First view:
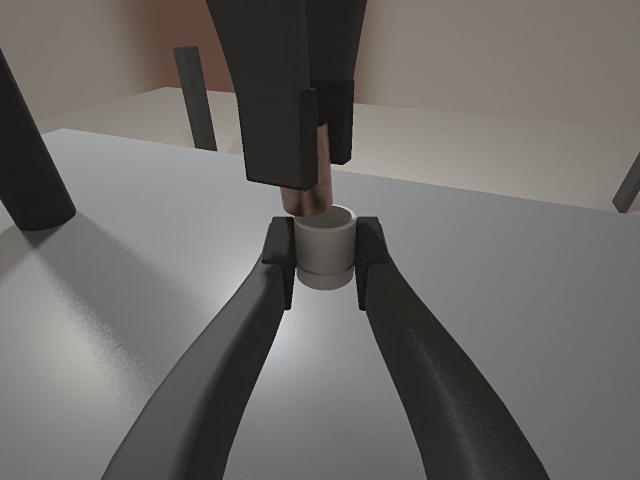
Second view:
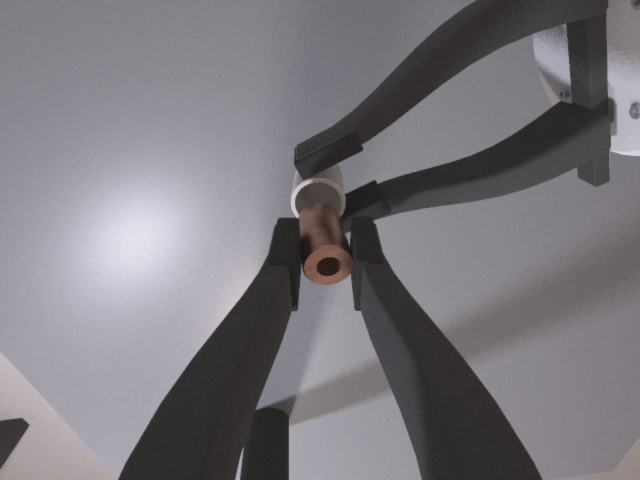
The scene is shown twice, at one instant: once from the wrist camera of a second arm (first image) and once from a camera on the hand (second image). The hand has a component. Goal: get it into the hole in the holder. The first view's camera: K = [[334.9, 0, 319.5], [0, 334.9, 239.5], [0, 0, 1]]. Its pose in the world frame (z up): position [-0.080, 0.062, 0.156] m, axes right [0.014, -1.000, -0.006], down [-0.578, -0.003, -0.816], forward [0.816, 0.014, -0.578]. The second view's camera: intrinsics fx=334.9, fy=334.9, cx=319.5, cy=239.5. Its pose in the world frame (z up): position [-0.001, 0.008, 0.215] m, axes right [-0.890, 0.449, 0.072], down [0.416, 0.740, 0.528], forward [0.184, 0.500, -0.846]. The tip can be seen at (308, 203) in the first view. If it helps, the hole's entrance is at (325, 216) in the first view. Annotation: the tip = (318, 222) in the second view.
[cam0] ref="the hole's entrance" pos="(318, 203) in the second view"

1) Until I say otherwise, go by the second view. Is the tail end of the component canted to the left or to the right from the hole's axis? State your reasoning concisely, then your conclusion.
Tip at (318, 222)
20 mm back along its center line: (325, 253)
If it were straight, that would be at (318, 252)
The difference has a component of 7.4 px to the right
At about 2.91 px/mm, that's 7.4 / 2.91 = 2.5 mm
Its tail end leans asin(2.5 / 20) = 7° that way, so its tip points to the left
So: right
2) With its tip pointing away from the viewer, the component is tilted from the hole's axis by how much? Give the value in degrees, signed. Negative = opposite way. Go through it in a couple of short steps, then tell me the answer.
Tip at (318, 222)
20 mm back along its center line: (325, 253)
If it were straight, that would be at (318, 252)
The difference has a component of 0.8 px away from the viewer
At about 2.34 px/mm, that's 0.8 / 2.34 = 0.3 mm
Its tail end leans asin(0.3 / 20) = 1° that way, so its tip points toward the viewer
So: -1
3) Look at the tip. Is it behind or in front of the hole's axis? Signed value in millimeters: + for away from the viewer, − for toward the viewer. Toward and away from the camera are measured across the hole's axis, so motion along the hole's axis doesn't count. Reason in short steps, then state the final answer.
The second view: tip at (318, 222), hole at (318, 203)
The first view: tip at (308, 203), hole at (325, 216)
Let g be the gap along the axis, d the offset away from the second view's camera, and s the offset to the right in the second view
s ≈ 0.5 mm
In the second view it looks 7.3 mm out along the axis: 0.47 g + 0.88 d = 7.3
In the first view it looks 4.3 mm out along the axis: 0.9 g + 0.21 d - 0.39 s = 4.3
Solving: g = 3.5 mm, d = 6.4 mm
So: 6.4
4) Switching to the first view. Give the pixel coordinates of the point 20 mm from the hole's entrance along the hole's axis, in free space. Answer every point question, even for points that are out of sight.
(325, 158)
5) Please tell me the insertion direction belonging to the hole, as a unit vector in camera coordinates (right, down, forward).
[0.01, 0.86, 0.50]
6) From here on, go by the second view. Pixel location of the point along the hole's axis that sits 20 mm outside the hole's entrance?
(317, 231)
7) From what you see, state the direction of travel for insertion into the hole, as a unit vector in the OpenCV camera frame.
[0.01, -0.56, 0.83]
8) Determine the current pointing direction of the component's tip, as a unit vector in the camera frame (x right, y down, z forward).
[-0.12, -0.58, 0.81]
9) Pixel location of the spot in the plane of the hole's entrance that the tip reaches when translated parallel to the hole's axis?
(319, 217)
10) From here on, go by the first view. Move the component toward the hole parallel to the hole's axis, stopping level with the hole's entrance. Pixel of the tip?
(308, 212)
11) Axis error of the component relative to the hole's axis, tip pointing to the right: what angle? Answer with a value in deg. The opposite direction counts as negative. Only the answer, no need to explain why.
4
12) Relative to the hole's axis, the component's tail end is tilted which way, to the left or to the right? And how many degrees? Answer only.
4 degrees left
